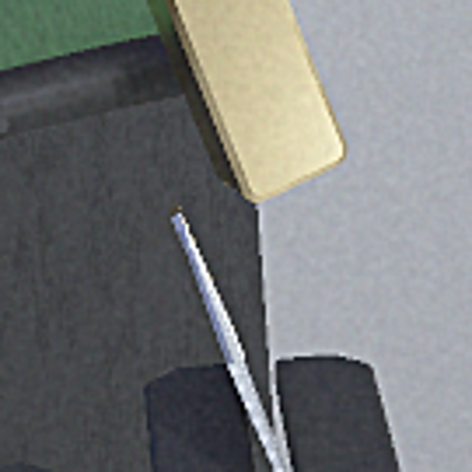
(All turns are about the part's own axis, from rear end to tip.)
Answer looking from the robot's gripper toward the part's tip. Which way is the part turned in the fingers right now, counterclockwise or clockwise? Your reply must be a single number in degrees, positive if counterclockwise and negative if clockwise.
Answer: 19.1
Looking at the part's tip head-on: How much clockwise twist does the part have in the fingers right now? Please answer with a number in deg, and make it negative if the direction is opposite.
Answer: 19.1
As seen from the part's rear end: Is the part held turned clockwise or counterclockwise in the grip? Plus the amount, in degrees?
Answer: Counterclockwise, 19.1°
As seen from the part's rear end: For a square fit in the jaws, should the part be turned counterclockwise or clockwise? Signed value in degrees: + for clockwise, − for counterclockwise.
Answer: 19.1
